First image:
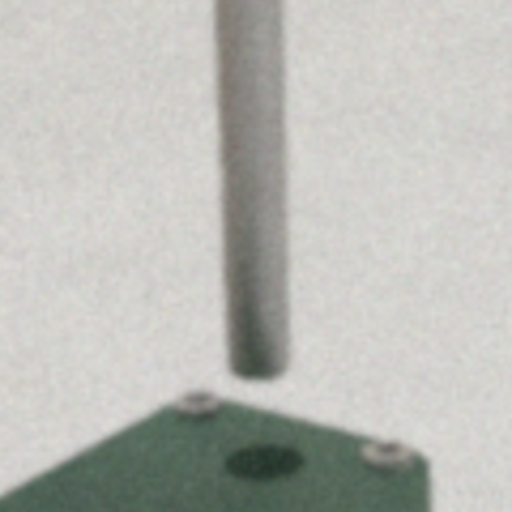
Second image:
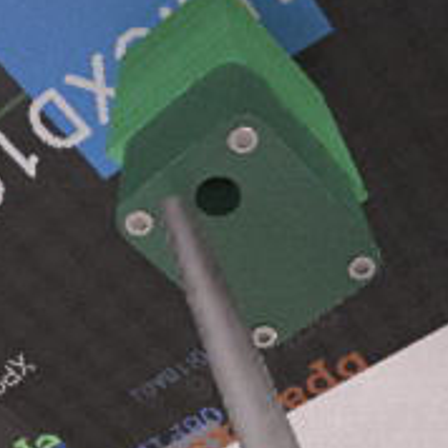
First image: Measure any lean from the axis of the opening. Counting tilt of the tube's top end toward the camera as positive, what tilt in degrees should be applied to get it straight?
-9.1°

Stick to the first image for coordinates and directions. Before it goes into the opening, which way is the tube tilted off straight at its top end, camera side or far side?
Camera side

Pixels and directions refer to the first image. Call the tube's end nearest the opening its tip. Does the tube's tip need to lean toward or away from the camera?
It needs to lean toward the camera.

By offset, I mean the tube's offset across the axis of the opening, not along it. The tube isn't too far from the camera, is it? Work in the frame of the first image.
Yes, it is.

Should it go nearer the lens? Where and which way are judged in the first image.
Yes

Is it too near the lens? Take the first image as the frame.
No
